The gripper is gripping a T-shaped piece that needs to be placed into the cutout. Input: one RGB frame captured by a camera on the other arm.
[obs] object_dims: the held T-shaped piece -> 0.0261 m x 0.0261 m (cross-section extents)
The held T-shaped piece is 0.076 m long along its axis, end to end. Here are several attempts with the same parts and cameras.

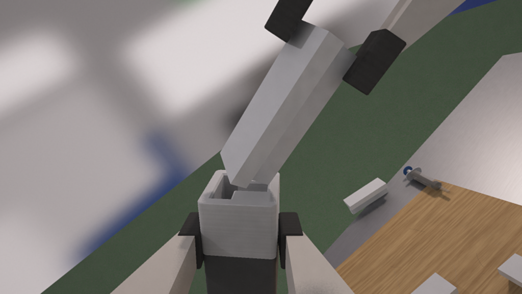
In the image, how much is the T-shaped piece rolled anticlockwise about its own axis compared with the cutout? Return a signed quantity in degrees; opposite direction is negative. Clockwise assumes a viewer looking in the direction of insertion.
27
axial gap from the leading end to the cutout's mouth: 7.7 mm

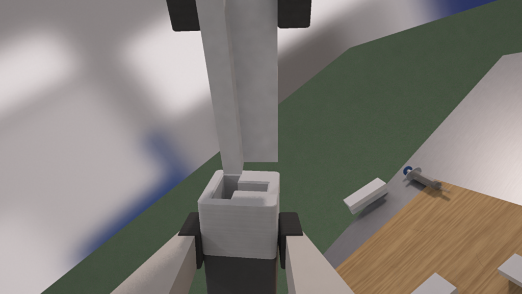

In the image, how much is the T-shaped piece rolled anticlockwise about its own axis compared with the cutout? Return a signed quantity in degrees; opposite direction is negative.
3
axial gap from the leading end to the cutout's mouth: 16.8 mm

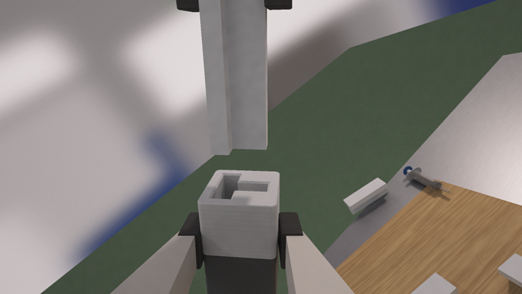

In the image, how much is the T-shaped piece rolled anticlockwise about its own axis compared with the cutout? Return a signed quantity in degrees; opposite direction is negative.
-1
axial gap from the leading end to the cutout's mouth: 21.3 mm

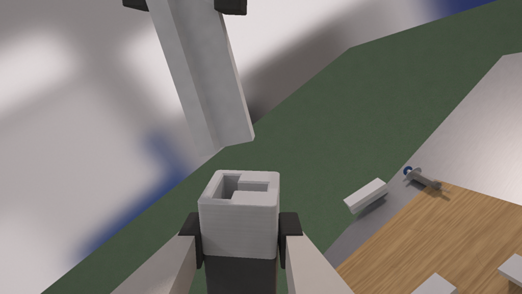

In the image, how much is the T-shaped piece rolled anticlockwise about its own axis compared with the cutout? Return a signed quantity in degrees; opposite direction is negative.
0
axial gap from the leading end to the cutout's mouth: 22.8 mm

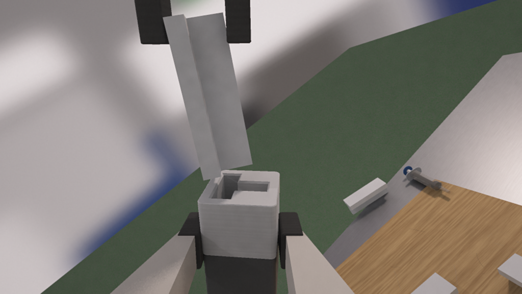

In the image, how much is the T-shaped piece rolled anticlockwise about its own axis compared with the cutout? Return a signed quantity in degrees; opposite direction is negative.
14
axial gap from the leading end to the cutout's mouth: 8.4 mm

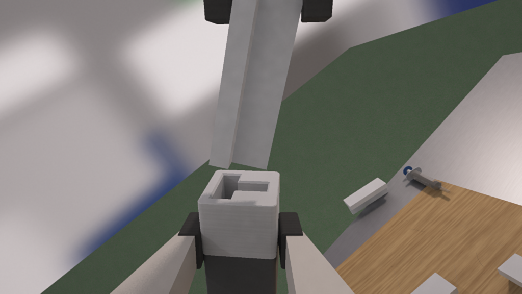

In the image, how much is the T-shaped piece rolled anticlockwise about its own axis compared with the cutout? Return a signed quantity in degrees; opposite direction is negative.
0
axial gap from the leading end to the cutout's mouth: 17.0 mm

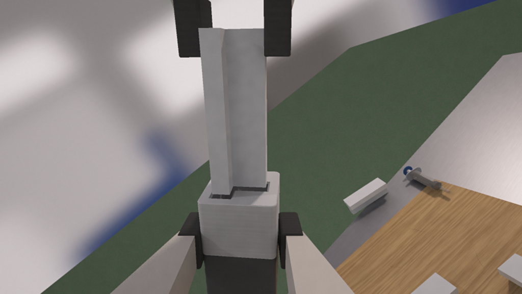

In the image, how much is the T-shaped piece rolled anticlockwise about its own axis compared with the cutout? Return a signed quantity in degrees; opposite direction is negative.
0
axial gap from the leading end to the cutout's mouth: 1.6 mm

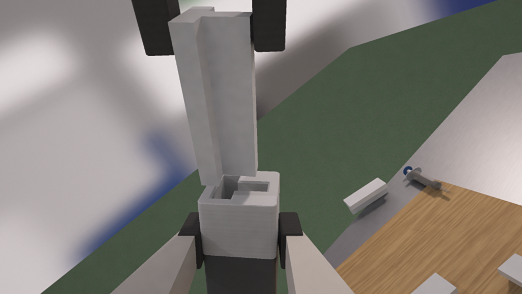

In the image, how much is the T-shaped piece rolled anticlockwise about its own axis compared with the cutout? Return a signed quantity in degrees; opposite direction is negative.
-2
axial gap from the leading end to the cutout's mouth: 9.1 mm
